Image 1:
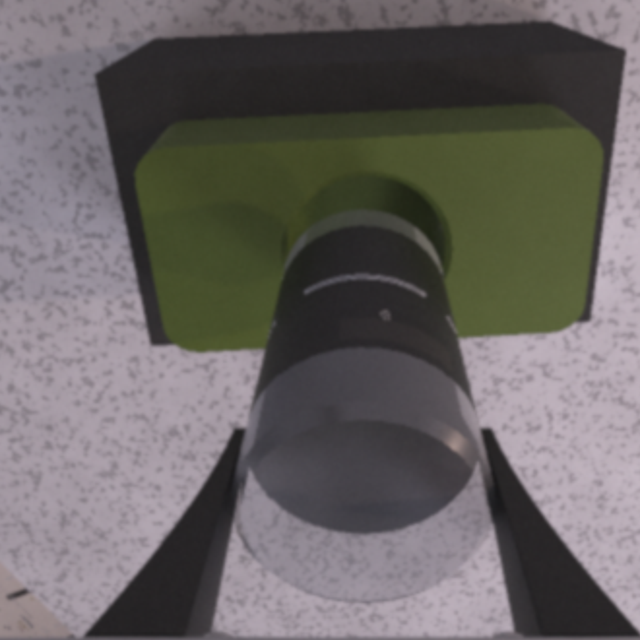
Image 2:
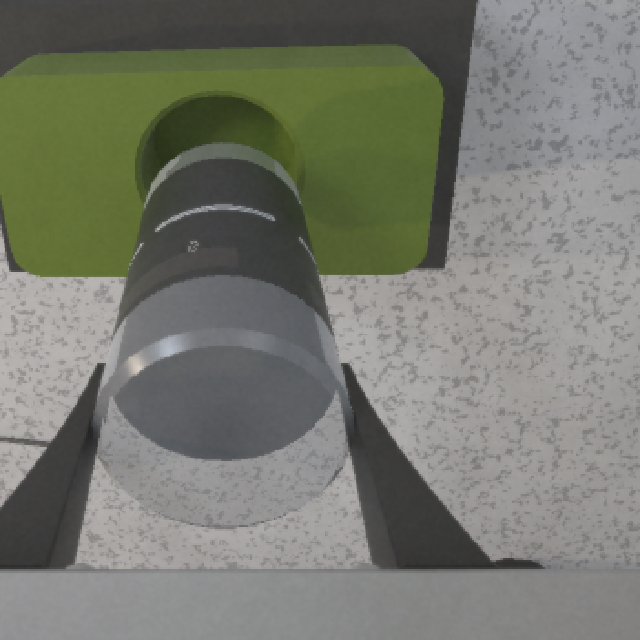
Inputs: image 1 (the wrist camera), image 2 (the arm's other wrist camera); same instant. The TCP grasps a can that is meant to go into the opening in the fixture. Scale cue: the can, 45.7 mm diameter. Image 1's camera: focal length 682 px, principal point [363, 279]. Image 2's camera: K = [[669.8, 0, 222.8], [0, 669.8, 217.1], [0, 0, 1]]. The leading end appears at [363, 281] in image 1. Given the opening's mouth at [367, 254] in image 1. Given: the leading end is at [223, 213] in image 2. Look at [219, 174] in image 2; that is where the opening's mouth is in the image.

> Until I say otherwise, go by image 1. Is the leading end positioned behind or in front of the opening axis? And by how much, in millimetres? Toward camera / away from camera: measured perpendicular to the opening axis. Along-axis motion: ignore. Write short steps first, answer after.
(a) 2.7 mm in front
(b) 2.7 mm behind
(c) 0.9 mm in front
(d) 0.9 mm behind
Image 1: leading end at [363, 281], opening at [367, 254]
Image 2: leading end at [223, 213], opening at [219, 174]
Let g be the gap along the axis, d the offset away from image 1's camera, and s the offset to the right in image 1
s ≈ -2.2 mm
In image 1 it looks 7.7 mm out along the axis: 0.42 g + 0.91 d + 0.01 s = 7.7
In image 2 it looks 11.2 mm out along the axis: 0.38 g - 0.9 d + 0.22 s = 11.2
Solving: g = 24.3 mm, d = -2.7 mm
Answer: a

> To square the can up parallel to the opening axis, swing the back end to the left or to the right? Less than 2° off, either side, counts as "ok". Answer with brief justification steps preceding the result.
Leading end at [363, 281]
50 mm back along its center line: [363, 379]
If it were straight, that would be at [373, 381]
The difference has a component of 10.2 px to the left
At about 4.45 px/mm, that's 10.2 / 4.45 = 2.3 mm
Its back end leans asin(2.3 / 50) = 3° that way, so its leading end points to the right
Answer: right

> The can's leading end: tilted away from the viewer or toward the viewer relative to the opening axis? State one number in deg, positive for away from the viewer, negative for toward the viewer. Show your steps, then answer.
If it were straight, the can would be seen about 27° from end-on
It's seen about 26° from end-on
Its back end leans 27 - 26 = 1° toward the viewer, so its leading end points away from the viewer
Answer: 1
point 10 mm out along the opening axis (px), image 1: [368, 267]
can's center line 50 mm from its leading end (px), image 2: [223, 309]
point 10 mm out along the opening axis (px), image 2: [217, 186]
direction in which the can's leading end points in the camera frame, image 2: [0.00, -0.44, 0.90]
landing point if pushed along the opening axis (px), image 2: [226, 182]
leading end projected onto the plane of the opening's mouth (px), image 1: [359, 247]

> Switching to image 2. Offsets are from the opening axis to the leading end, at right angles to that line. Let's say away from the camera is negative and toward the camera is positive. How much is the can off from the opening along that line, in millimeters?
-2.2 mm

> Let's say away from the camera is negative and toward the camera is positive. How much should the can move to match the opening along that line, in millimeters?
+2.2 mm
